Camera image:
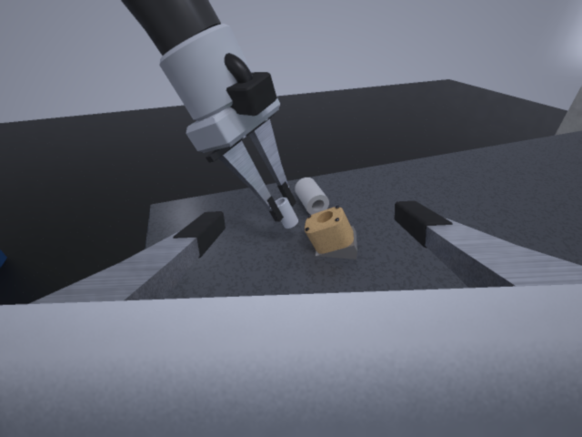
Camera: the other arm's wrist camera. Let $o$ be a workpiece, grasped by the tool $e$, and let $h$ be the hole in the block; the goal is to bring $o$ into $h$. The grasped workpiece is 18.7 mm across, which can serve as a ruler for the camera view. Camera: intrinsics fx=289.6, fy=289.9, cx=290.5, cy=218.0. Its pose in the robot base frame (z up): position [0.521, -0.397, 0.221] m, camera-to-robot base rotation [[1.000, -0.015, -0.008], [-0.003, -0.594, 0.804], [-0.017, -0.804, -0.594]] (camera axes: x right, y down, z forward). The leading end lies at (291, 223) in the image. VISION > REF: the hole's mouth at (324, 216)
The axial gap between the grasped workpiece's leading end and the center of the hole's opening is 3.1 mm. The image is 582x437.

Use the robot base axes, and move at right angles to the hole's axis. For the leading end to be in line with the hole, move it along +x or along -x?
+x
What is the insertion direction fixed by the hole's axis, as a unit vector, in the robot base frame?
[0.44, -0.06, -0.89]
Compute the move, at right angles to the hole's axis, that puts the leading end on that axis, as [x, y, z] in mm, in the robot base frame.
[36.7, -10.1, 18.9]
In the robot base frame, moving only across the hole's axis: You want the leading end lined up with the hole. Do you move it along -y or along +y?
-y
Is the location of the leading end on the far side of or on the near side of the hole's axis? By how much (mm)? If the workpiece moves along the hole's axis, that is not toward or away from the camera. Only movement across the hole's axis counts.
far side, 20.3 mm
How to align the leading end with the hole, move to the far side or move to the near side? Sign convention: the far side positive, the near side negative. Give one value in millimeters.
-20.3
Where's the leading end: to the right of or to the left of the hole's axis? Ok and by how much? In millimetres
left, 37.3 mm
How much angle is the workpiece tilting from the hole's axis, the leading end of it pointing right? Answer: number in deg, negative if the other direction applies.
-2
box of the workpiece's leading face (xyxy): [284, 218, 298, 228]
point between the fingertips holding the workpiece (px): (286, 211)
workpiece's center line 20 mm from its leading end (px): (283, 210)
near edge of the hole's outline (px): (327, 220)
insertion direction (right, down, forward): [0.46, 0.75, 0.48]
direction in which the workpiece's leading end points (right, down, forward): [0.42, 0.77, 0.48]
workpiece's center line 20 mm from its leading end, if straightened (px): (283, 210)
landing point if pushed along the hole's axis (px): (292, 225)
